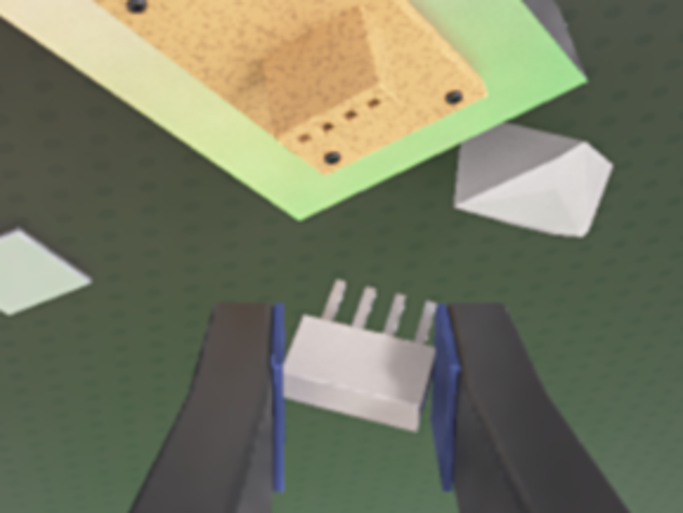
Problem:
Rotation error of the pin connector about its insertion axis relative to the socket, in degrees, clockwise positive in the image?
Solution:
+33
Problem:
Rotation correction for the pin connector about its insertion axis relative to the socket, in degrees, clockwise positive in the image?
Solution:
-33
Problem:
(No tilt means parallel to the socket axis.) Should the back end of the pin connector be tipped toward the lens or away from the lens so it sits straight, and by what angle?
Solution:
Away from the lens, 20°
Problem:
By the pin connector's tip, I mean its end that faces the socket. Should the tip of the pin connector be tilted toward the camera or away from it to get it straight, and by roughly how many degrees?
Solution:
Toward the camera, 20°
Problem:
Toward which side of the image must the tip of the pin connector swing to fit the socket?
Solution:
Left
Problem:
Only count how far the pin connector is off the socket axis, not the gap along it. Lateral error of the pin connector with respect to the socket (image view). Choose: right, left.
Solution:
Right
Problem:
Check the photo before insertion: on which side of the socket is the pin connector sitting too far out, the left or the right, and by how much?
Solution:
The right, 2 mm
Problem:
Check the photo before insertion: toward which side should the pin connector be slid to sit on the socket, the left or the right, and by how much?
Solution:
The left, 2 mm
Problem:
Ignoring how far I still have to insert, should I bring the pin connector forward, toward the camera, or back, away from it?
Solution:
I should bring it back.
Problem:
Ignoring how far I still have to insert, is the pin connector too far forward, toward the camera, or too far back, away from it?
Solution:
It's too far forward.
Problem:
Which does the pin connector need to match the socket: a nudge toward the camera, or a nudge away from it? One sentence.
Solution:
It needs a nudge away from the camera.
